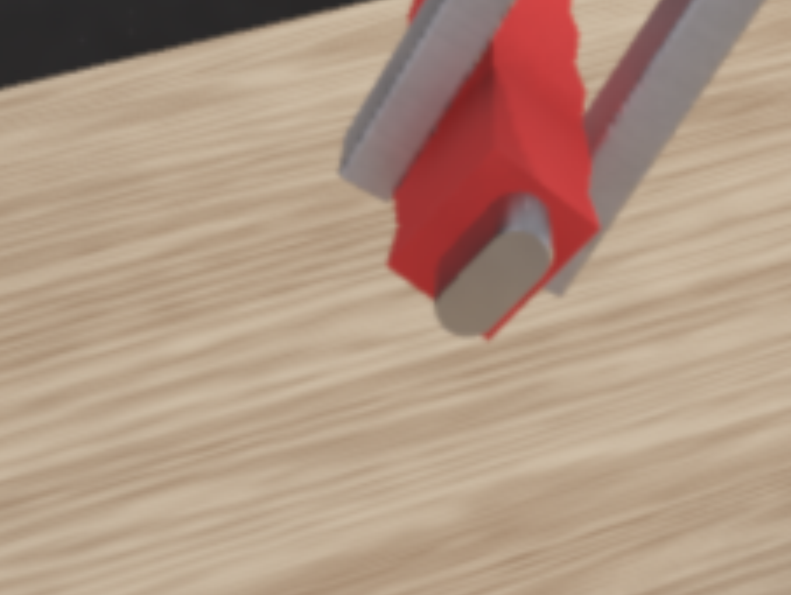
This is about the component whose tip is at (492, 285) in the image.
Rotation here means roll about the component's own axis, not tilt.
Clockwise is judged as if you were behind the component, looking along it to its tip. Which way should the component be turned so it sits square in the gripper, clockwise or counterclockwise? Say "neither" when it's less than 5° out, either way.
clockwise
